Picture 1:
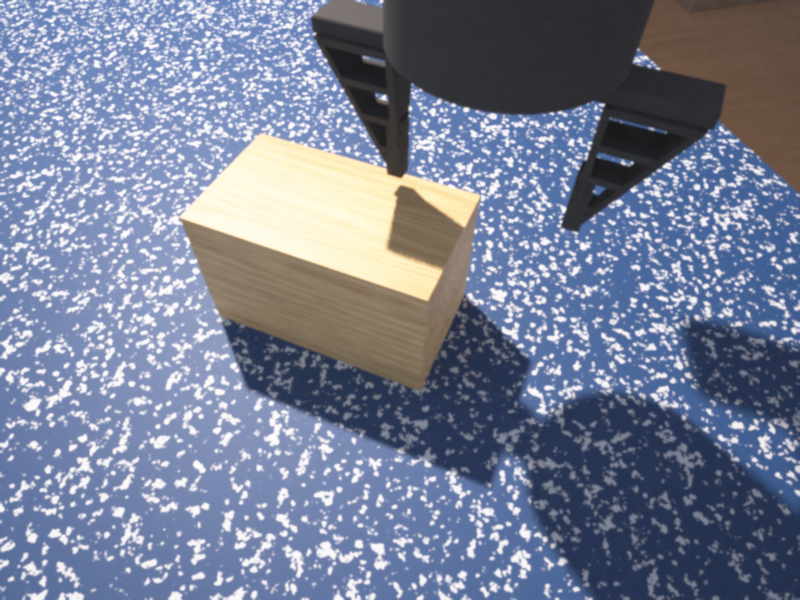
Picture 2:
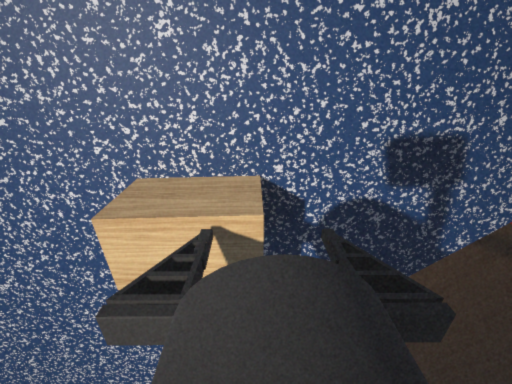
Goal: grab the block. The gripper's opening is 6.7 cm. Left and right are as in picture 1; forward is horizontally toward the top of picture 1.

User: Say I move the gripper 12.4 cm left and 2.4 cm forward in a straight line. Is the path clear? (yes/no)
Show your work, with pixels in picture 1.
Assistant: Path of the gripper's tip: [480, 197] to [186, 158]
Height above the table: 7.3 cm to 7.3 cm
Nothing is in the way.
Answer: yes
